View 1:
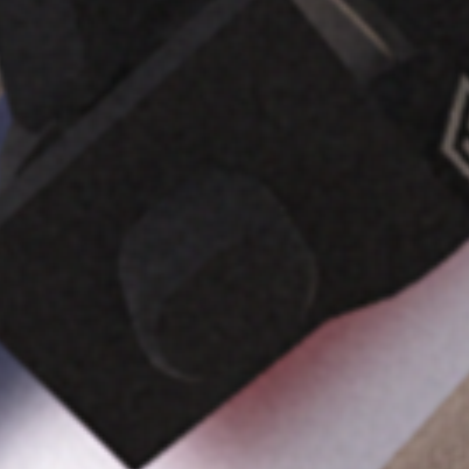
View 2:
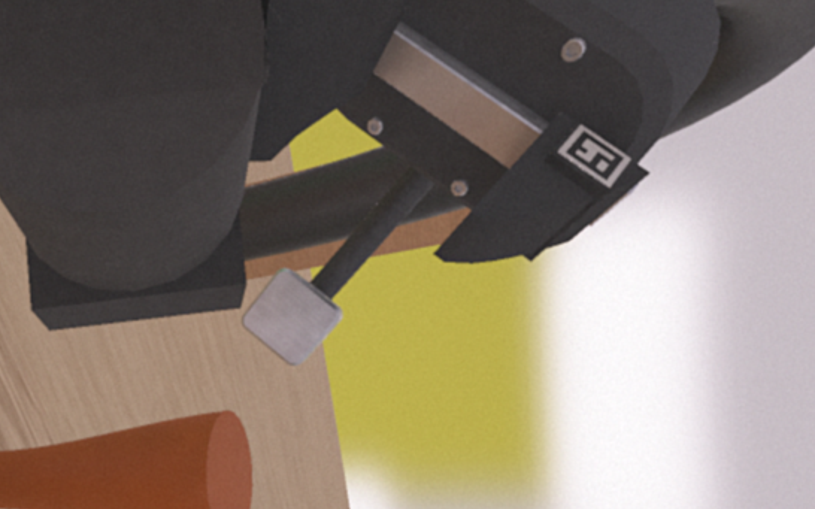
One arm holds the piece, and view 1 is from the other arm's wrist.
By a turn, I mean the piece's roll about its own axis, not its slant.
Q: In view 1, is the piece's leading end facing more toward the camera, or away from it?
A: toward
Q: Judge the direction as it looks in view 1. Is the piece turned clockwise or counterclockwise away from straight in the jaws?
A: clockwise
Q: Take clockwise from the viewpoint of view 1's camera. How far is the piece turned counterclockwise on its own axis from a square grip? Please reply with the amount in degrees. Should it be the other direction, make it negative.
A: -5
